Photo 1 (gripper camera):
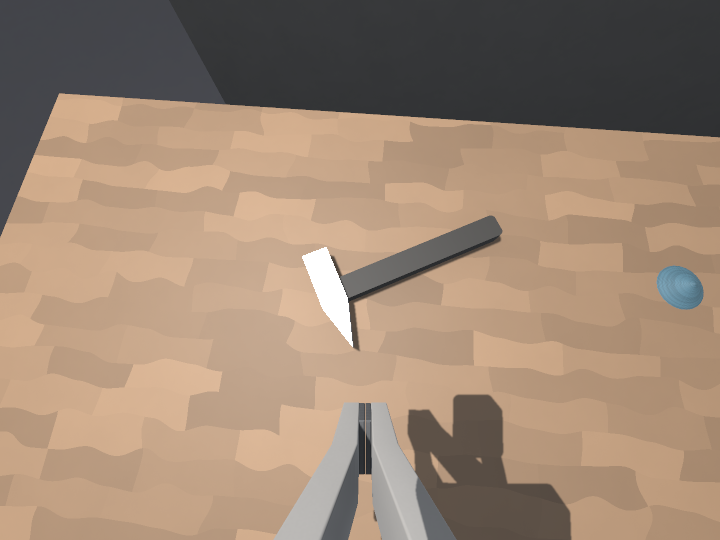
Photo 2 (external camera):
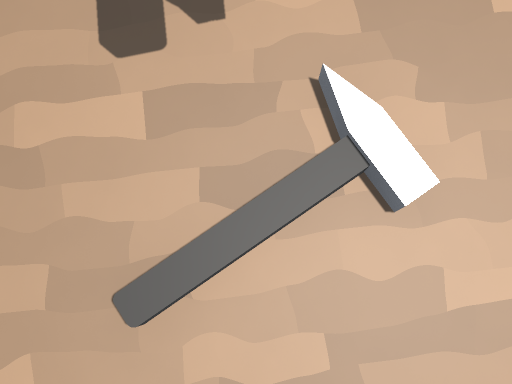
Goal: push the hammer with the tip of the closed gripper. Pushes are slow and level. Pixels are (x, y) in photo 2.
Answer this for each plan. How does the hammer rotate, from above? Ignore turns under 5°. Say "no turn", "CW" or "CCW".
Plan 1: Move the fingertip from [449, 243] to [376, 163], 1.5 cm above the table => no turn
